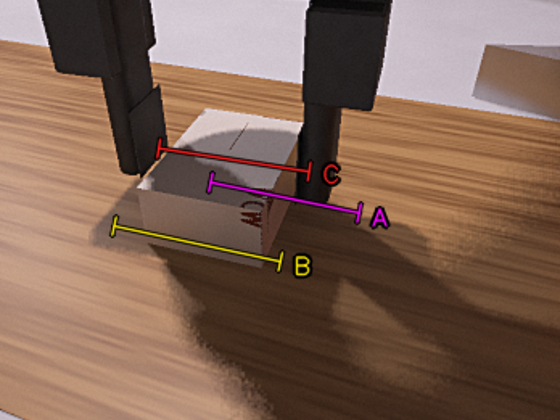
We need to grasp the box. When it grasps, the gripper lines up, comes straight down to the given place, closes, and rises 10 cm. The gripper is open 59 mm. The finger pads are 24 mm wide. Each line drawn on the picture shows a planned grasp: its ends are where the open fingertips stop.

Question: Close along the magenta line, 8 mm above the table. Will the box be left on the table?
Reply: Yes.
